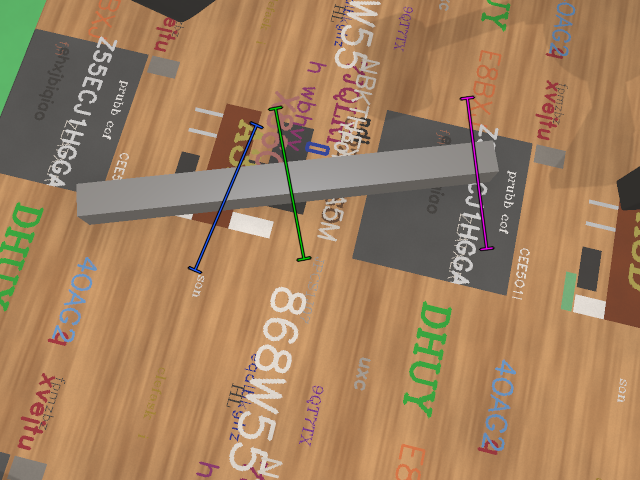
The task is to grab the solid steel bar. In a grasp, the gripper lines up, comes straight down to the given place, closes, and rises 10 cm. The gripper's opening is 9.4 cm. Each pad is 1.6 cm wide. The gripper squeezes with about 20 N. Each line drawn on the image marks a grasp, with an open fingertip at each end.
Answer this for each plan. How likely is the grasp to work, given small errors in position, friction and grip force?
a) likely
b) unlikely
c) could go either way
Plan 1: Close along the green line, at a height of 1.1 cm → a
